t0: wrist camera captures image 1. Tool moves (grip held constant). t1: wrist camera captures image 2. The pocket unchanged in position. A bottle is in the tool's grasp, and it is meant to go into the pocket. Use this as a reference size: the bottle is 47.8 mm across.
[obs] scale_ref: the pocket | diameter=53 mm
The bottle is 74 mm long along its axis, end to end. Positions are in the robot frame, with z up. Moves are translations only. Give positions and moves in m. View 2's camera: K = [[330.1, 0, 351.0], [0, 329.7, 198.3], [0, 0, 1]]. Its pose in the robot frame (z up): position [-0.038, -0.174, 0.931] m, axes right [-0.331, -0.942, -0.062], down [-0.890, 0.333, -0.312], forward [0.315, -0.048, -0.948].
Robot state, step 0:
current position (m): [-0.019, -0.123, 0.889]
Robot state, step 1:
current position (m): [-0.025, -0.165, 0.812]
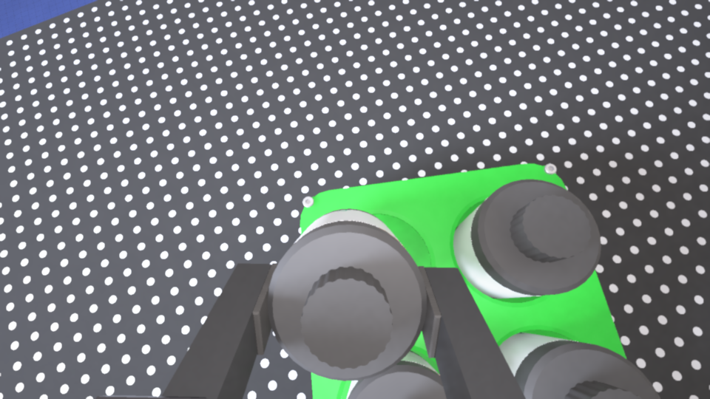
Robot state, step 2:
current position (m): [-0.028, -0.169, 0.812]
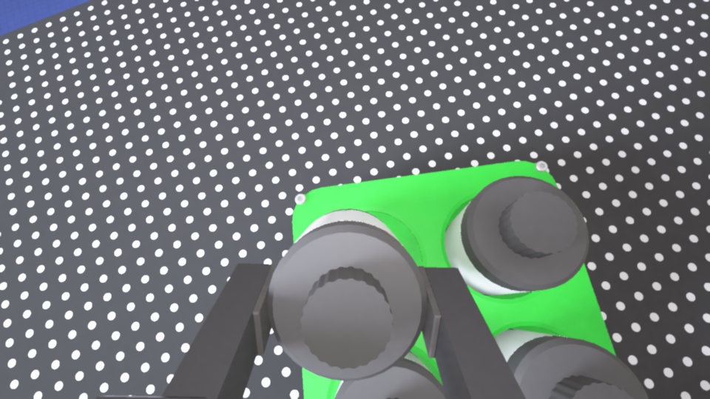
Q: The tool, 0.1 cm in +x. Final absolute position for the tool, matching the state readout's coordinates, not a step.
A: [-0.027, -0.169, 0.812]
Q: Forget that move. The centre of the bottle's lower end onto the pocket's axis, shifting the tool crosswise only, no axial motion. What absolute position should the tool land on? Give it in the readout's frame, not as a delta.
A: [-0.032, -0.178, 0.812]
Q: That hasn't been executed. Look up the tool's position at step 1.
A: [-0.025, -0.165, 0.812]
